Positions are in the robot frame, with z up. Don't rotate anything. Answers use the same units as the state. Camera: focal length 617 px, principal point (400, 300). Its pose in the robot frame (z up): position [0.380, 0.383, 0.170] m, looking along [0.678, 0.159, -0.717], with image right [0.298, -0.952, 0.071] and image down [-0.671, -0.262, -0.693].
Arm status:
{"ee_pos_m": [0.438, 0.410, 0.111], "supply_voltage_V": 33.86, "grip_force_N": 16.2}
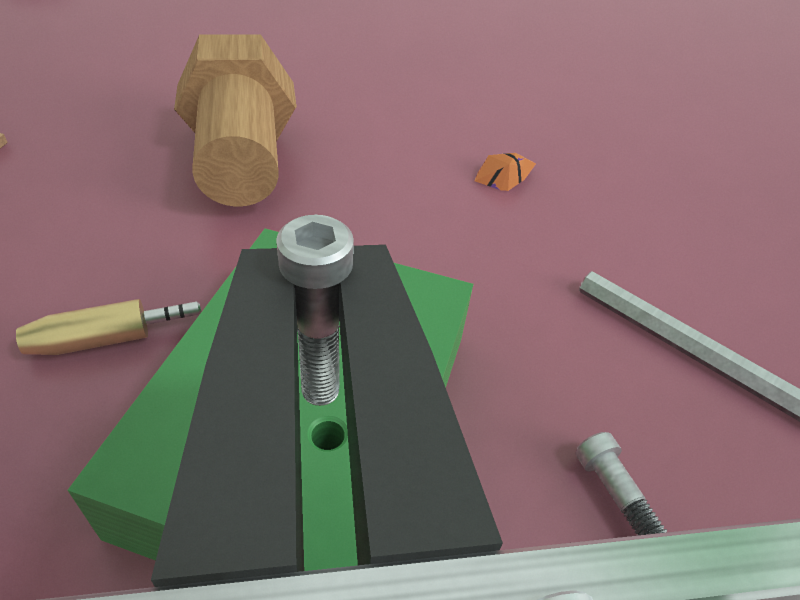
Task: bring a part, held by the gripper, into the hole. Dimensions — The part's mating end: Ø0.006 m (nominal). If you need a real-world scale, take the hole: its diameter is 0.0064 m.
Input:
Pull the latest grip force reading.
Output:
16.2 N
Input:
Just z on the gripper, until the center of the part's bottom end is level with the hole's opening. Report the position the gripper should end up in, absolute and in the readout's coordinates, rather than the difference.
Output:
[0.438, 0.410, 0.088]
